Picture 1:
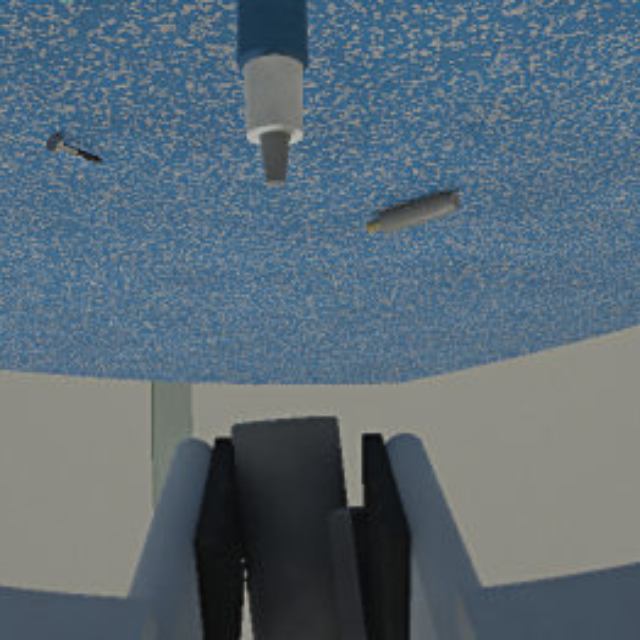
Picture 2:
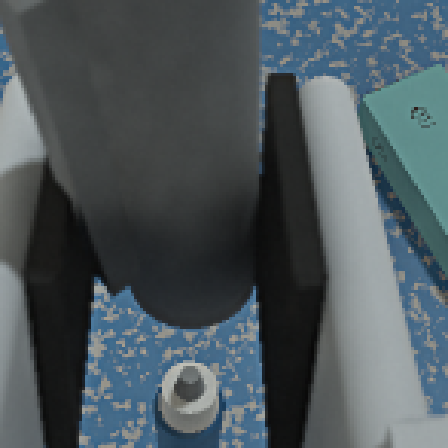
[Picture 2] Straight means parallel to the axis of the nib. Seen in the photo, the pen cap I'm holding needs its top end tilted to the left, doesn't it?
No
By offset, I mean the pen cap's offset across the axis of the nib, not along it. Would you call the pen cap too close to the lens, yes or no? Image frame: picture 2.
No
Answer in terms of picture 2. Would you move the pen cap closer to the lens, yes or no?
Yes
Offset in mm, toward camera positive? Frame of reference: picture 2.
-2.0 mm
